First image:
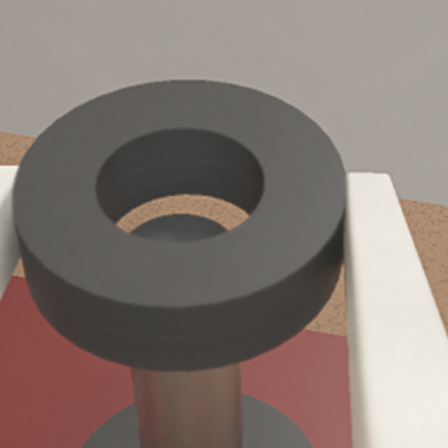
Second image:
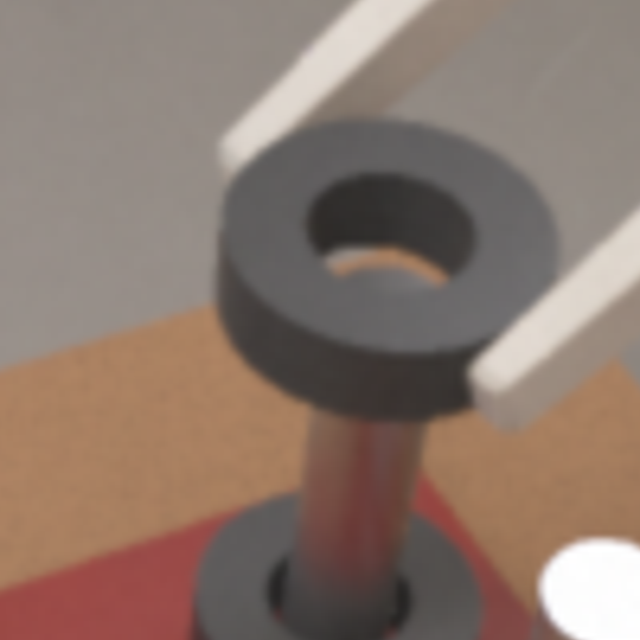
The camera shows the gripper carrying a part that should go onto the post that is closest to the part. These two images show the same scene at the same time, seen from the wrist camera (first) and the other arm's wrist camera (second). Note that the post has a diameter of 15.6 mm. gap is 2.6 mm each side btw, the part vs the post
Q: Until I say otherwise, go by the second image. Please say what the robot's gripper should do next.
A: It's lined up and straight, so slide it straight on.
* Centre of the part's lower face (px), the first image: (184, 249)
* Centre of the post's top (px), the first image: (178, 255)
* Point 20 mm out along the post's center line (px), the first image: (169, 137)
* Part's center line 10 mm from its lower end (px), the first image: (181, 193)
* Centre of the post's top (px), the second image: (388, 307)
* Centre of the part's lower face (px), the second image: (378, 305)
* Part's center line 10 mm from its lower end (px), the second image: (389, 242)
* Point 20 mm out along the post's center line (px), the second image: (410, 176)
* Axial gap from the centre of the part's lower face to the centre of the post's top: 0.0002 m
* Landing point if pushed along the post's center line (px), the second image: (378, 306)
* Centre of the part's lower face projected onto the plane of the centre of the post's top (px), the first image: (184, 250)
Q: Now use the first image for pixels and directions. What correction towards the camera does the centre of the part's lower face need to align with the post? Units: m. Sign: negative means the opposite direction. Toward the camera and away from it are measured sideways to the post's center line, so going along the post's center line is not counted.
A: 0.0008
